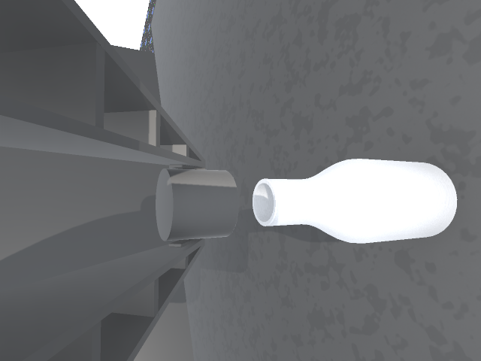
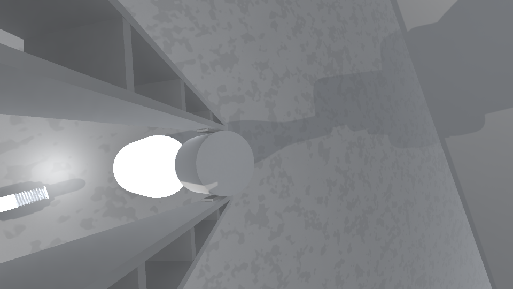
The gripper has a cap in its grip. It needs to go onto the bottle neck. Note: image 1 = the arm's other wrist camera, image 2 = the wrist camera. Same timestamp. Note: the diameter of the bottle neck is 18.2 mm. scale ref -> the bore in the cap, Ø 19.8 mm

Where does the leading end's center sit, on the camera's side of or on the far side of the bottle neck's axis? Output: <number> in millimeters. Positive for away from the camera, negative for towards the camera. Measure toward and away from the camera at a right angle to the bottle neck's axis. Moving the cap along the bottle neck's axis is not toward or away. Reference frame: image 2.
-0.6
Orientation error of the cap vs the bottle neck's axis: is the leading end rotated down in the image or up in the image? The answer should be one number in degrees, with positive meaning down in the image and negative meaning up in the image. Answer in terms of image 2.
0
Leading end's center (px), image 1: (224,203)
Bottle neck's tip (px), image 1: (263,202)
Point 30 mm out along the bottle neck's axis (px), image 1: (188,203)
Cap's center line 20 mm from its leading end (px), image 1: (169,204)
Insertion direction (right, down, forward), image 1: [0.89, 0.01, 0.45]
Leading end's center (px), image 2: (202,164)
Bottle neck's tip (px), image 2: (189,165)
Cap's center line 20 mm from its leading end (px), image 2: (224,163)
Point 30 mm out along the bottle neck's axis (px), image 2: (217,163)
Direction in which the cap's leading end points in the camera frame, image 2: [-0.58, 0.08, 0.81]
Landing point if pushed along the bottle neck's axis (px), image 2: (187,164)
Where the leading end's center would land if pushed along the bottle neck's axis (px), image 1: (264,202)
